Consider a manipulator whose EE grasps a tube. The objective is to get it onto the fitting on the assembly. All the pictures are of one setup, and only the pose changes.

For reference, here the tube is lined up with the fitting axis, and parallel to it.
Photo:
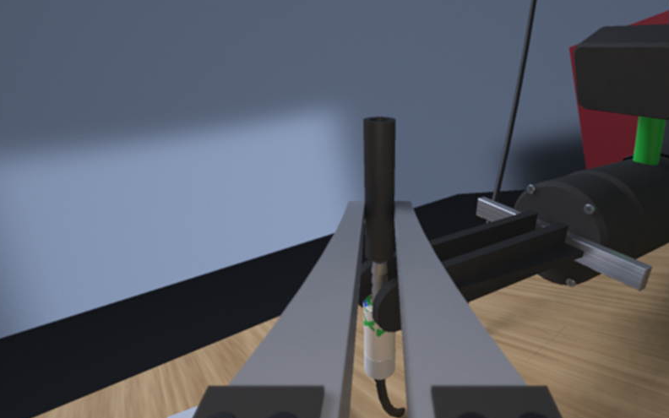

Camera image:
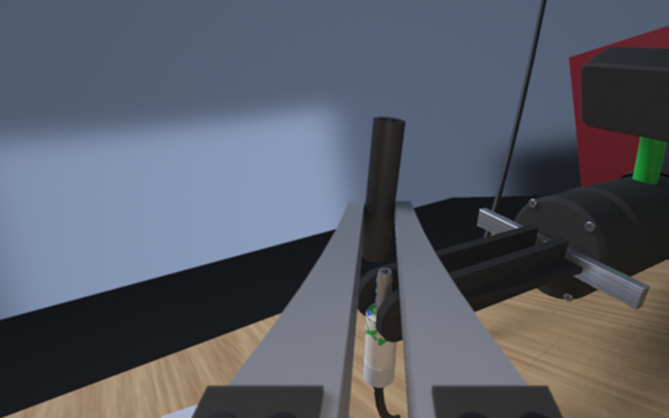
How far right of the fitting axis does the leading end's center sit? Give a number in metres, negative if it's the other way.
-0.004
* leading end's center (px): (374, 255)

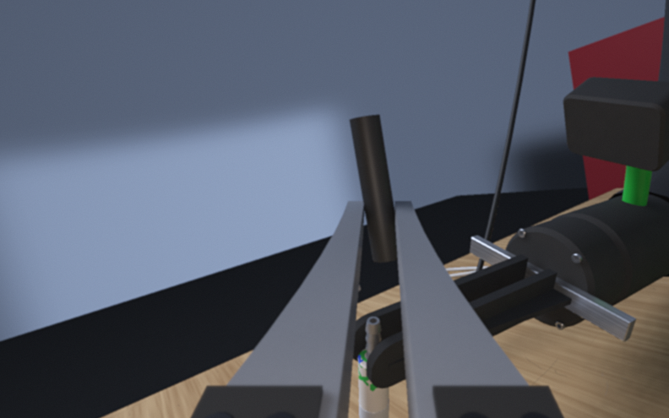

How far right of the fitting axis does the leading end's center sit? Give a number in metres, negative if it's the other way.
0.006
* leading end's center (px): (387, 257)
